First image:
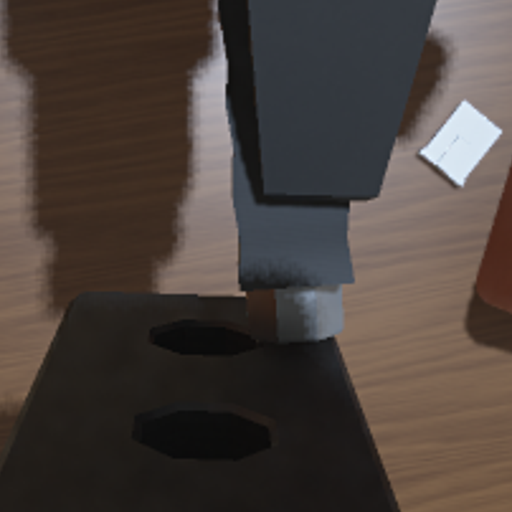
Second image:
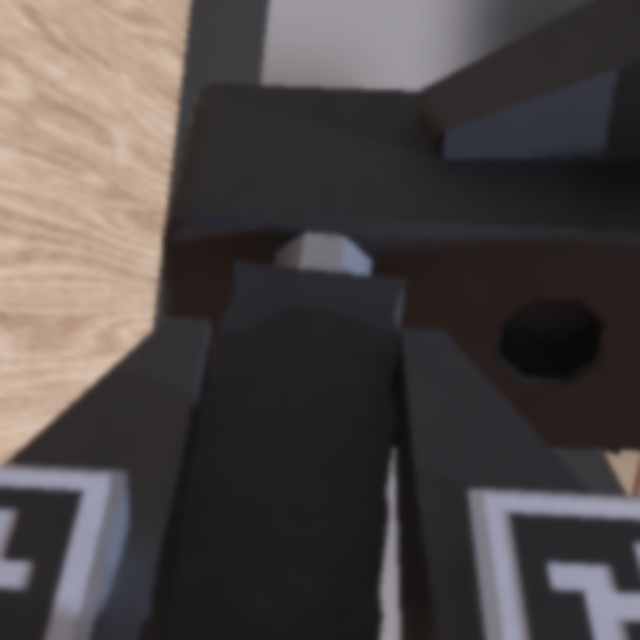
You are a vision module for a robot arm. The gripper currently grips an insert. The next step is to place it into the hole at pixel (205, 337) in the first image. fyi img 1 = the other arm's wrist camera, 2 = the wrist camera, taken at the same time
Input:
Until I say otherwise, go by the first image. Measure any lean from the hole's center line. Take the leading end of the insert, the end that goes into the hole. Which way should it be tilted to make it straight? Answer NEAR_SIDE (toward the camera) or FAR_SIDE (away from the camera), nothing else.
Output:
FAR_SIDE
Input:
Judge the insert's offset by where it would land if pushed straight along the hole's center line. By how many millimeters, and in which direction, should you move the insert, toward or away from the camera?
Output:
0.9 mm toward the camera
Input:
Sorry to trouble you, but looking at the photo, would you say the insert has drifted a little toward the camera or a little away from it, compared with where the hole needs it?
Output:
away
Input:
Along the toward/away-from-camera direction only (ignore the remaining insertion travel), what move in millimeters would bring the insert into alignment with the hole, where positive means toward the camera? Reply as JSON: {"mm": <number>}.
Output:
{"mm": 0.9}
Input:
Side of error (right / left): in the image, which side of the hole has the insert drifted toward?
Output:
Right
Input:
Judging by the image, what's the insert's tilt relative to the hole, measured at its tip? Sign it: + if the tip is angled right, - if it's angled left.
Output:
7°
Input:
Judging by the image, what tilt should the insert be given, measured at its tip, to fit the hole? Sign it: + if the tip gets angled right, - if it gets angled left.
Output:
-7°
